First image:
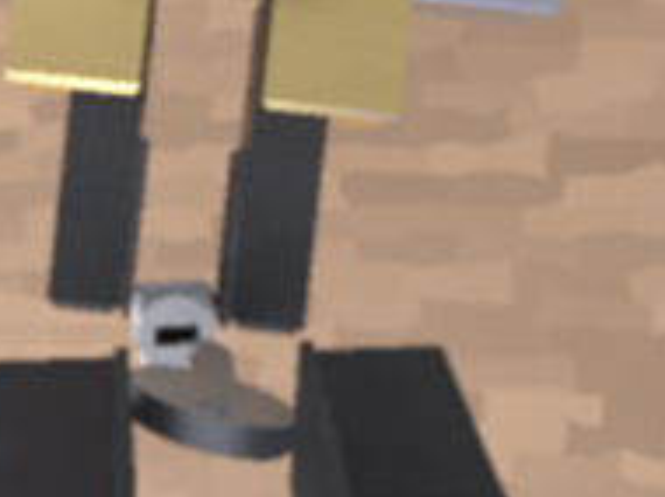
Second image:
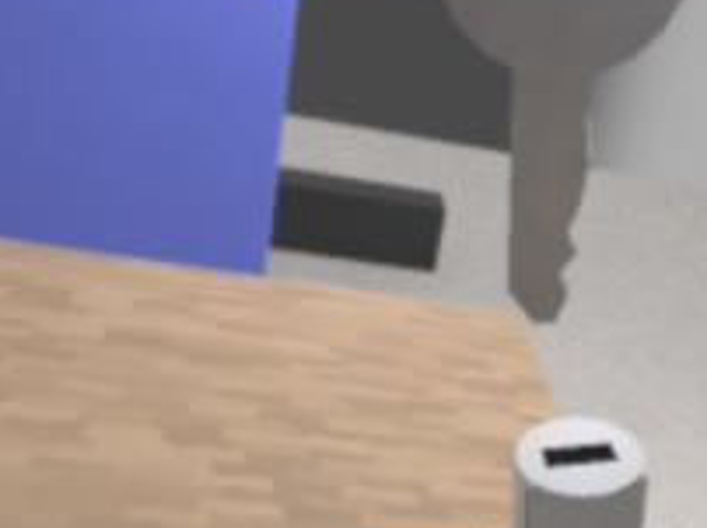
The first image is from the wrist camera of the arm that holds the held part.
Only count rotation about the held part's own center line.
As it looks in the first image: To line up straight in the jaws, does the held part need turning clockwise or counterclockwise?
counterclockwise
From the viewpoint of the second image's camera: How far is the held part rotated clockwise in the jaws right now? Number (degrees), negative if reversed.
15
